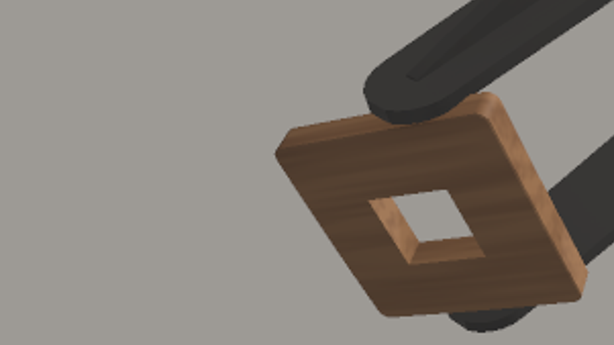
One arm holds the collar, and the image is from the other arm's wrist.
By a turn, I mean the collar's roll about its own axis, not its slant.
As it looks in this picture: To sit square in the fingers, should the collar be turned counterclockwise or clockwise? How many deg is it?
Clockwise, 10.7 degrees
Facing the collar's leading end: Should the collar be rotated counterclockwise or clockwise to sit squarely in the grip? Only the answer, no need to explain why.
Clockwise
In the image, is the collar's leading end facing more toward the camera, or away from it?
Toward
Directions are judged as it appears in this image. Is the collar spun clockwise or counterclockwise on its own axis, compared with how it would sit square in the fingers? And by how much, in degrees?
Counterclockwise, 10.7 degrees
